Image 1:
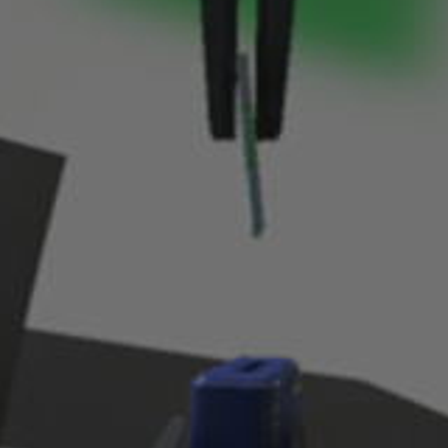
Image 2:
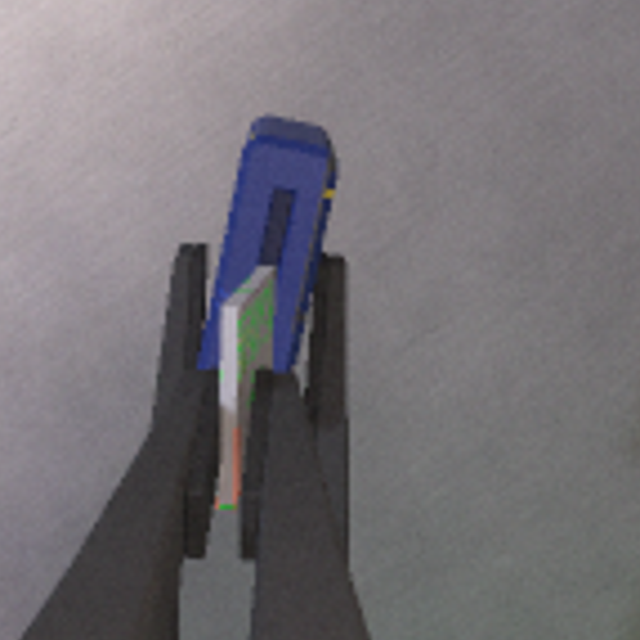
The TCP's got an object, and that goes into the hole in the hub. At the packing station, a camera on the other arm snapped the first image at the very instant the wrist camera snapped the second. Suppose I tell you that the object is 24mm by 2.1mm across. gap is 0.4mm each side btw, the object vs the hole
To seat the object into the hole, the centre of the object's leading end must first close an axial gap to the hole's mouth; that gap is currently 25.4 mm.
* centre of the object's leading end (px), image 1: x=257, y=233
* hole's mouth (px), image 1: x=253, y=365
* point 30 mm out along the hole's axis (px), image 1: x=256, y=212
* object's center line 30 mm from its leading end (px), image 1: x=242, y=78
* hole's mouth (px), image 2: x=268, y=271
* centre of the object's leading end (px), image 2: x=265, y=353
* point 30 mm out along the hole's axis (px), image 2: x=265, y=311
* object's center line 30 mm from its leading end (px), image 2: x=231, y=407
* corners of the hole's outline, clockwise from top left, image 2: x=276, y=190, x=294, y=194, x=260, y=351, x=242, y=347
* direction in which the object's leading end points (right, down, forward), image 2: [0.14, -0.05, 0.99]
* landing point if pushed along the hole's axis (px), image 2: x=268, y=314
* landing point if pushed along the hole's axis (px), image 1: x=254, y=369
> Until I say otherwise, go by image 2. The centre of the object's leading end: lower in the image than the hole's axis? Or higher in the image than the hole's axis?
lower
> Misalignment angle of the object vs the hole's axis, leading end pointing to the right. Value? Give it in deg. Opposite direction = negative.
7
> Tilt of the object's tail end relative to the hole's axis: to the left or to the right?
left
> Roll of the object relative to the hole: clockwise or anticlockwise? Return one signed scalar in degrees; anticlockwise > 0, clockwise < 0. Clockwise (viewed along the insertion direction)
11
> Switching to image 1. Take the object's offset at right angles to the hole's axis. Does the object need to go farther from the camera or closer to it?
Farther from the camera, by 6.7 mm.
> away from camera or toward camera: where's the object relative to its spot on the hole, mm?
toward camera, 6.7 mm
